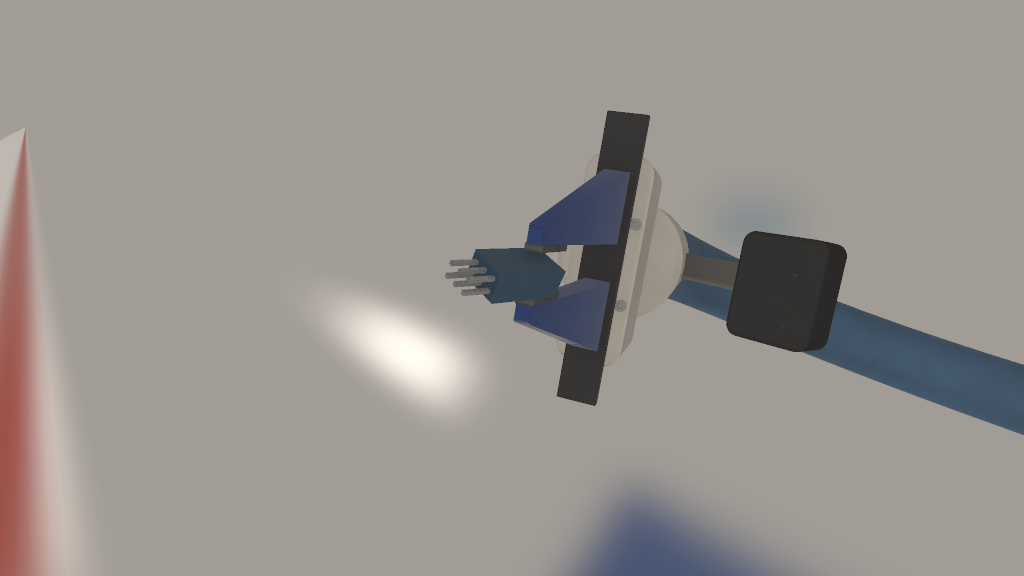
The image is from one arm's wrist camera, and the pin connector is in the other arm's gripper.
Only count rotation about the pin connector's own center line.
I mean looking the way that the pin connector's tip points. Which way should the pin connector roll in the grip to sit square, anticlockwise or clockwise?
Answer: Clockwise
